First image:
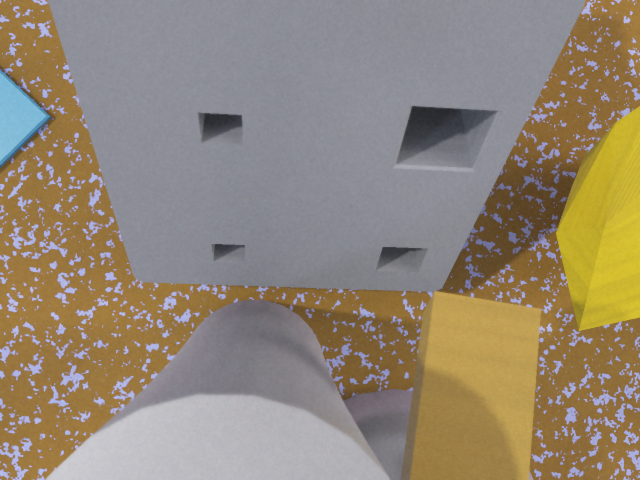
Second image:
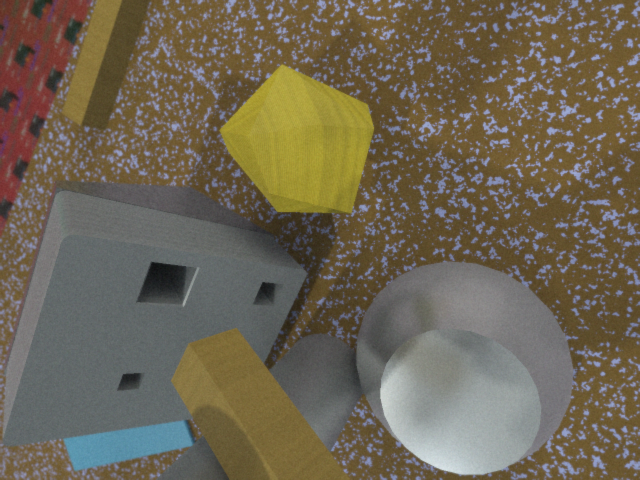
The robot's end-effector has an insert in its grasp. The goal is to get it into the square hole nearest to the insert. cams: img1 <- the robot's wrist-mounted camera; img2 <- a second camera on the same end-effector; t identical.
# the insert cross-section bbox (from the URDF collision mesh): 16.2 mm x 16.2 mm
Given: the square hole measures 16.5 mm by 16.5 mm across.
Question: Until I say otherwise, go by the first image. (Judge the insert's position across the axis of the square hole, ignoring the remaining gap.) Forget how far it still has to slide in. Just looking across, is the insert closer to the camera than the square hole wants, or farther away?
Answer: farther away

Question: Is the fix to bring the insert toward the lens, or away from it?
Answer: Toward the lens, 1 mm.

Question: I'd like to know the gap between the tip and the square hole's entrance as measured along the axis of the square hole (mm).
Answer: 38

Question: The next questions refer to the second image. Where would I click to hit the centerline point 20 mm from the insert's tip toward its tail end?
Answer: (242, 410)

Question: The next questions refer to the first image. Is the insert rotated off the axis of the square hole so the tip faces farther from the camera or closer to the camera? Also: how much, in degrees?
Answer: 12° closer

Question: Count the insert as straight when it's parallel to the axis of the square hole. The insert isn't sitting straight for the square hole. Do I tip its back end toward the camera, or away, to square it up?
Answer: Toward

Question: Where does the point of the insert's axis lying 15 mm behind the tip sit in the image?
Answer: (467, 403)

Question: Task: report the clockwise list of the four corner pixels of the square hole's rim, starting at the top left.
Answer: (412, 108), (497, 113), (472, 170), (395, 166)

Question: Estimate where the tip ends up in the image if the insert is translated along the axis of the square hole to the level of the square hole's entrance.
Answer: (447, 142)

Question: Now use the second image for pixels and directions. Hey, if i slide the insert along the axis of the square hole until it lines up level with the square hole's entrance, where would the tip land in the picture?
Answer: (170, 283)

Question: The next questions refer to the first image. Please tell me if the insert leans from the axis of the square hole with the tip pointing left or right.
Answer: right

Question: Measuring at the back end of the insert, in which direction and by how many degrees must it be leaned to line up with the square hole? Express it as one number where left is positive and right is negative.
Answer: -15°

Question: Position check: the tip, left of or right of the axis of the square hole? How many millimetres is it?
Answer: 1 mm right

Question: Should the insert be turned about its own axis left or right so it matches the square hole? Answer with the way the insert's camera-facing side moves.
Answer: right

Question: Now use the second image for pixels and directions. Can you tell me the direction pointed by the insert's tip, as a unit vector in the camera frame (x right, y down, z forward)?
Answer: [-0.64, -0.63, 0.44]

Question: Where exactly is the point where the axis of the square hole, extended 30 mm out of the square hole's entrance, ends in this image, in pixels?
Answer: (193, 338)

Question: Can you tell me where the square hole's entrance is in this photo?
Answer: (168, 285)

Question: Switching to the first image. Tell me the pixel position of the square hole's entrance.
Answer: (444, 141)

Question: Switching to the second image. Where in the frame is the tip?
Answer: (204, 353)

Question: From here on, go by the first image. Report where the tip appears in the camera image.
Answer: (477, 311)

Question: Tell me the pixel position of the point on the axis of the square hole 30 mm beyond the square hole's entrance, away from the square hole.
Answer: (466, 268)
